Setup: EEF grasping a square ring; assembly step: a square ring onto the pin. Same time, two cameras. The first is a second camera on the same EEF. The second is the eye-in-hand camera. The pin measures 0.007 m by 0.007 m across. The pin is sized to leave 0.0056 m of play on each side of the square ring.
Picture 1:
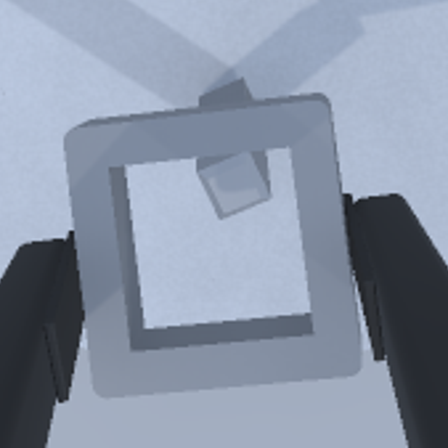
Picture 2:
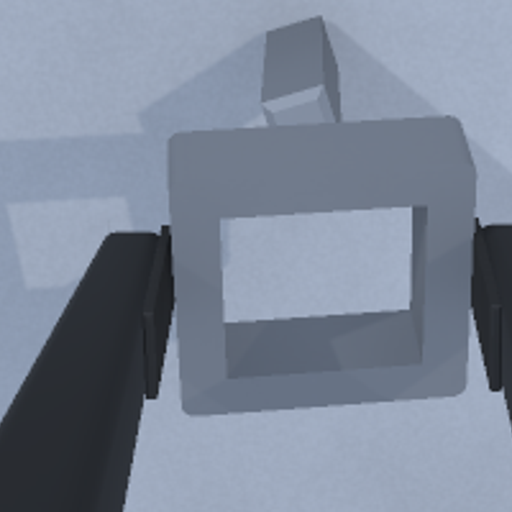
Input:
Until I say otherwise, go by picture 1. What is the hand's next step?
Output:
Swing the square ring's rear end 7° to the right and 14° further from the camera, pivoting on its leading end. Roll it 16° anticlockwise, as seen from its rear end. Move the square ring 4.0 mm further from the camera. Then slide it straight on.
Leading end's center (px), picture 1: (219, 233)
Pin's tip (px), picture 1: (234, 188)
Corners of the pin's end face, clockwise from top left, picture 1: (207, 179), (244, 163), (261, 198), (224, 214)
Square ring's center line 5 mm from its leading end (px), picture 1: (213, 243)
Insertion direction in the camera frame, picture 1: [0.00, -0.20, 0.98]
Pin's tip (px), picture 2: (301, 127)
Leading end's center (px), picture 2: (316, 240)
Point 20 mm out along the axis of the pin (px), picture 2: (301, 198)
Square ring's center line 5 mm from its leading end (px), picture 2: (321, 274)
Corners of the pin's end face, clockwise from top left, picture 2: (272, 112), (317, 99), (331, 141), (286, 155)
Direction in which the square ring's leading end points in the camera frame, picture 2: [-0.11, -0.47, 0.88]
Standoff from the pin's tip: 20.2 mm
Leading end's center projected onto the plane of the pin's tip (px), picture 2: (315, 164)
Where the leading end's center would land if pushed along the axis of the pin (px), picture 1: (218, 158)
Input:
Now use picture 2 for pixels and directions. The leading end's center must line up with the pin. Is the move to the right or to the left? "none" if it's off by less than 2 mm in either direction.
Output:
none
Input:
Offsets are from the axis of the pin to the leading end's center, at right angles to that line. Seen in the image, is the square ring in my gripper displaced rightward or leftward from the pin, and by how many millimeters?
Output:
Rightward, 1.4 mm
